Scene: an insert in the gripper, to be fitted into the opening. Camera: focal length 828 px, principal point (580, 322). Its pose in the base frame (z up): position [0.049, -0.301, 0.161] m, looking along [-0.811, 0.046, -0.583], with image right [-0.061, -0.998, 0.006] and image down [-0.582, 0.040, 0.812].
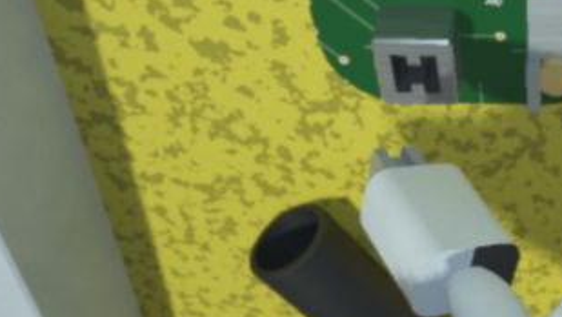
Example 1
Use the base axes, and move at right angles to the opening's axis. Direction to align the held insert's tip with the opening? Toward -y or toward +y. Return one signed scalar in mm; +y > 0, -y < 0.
-1.6
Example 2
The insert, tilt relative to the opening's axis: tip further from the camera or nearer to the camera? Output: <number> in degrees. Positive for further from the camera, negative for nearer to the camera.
+11.7
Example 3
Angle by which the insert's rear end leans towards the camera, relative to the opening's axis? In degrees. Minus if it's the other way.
+11.7
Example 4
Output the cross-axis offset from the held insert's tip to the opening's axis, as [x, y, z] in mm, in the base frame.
[0.3, -1.6, 0.0]
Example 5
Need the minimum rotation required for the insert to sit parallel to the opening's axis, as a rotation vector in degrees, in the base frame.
[-31, 0, 0]
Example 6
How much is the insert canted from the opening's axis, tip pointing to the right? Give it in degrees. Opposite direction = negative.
-28.5
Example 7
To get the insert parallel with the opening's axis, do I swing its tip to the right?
yes
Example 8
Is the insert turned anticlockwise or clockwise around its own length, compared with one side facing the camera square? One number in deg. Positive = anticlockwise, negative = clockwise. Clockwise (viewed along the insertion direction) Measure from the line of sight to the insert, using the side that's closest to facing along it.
-35.8
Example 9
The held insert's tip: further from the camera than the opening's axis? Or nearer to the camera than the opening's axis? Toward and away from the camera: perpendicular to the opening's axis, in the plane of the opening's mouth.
further
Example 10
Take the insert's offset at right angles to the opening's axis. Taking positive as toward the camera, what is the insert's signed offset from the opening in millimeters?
-0.8 mm
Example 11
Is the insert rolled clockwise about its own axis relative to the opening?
yes
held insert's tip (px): (389, 164)
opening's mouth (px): (415, 74)
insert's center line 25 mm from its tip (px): (470, 283)
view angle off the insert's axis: 42.5 deg
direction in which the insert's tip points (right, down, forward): [-0.51, -0.68, 0.52]
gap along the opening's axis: 19.0 mm
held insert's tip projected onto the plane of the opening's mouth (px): (405, 76)
